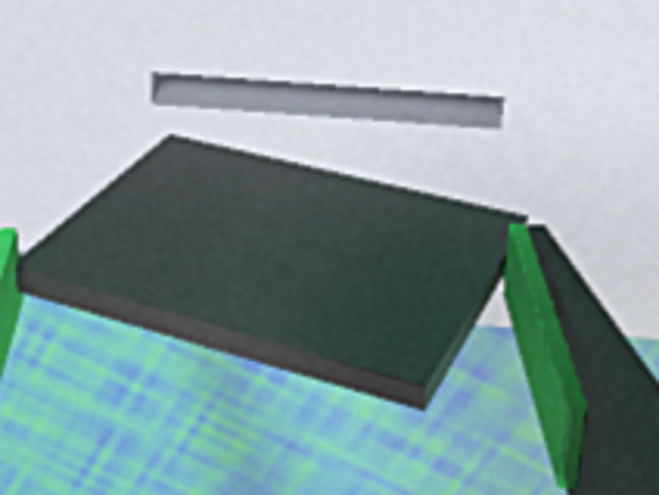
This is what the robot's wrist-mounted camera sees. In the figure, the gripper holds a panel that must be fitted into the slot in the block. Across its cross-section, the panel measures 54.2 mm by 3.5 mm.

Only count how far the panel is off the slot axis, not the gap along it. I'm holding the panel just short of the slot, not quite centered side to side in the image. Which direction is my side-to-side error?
Rightward.
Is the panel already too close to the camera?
Yes
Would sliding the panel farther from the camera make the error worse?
No
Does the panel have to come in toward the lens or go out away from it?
out
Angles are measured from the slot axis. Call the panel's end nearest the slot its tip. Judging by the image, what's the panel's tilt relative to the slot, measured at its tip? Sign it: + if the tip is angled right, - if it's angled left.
19°
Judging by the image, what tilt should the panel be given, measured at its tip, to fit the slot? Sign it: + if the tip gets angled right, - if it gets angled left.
-19°
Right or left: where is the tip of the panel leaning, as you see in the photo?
right
